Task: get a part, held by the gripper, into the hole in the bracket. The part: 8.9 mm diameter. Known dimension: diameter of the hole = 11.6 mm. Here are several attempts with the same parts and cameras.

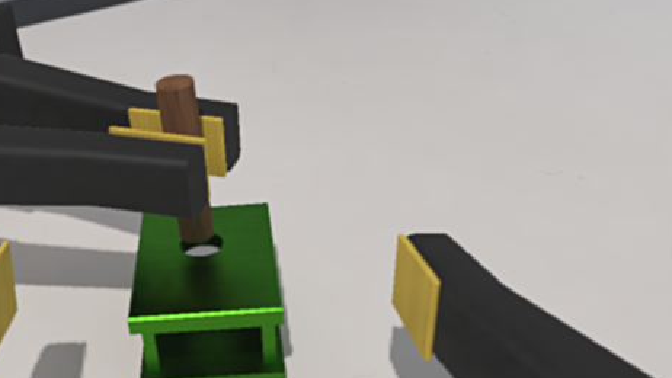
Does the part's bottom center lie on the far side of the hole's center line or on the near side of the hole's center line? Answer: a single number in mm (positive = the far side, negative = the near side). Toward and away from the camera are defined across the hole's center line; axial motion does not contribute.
-1

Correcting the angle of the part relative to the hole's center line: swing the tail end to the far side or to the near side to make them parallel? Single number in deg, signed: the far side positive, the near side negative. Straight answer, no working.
3
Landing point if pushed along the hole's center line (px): (198, 246)

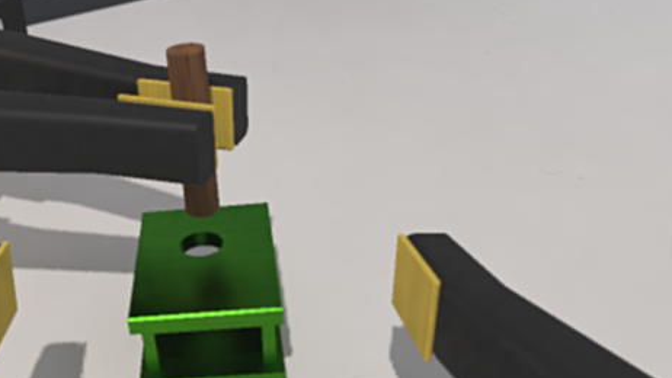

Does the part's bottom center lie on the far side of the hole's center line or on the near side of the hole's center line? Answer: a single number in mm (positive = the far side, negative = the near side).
1

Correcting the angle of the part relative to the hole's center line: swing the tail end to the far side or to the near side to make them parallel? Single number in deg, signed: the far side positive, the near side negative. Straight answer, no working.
0
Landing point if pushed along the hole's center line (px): (206, 241)

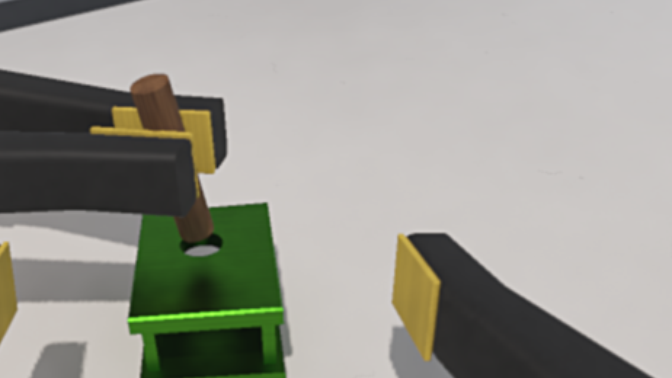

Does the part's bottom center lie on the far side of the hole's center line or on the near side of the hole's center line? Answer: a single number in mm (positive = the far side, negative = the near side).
-5

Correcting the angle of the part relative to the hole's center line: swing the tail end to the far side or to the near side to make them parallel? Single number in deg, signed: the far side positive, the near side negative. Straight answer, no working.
5
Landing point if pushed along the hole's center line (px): (199, 254)

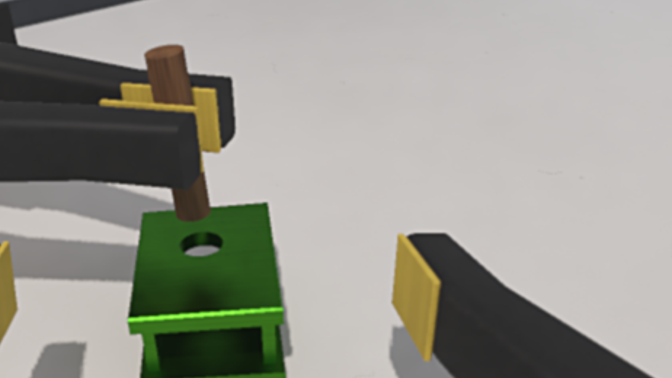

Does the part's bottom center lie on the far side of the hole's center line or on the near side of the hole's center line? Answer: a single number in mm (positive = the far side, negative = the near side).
-3
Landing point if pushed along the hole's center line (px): (197, 249)
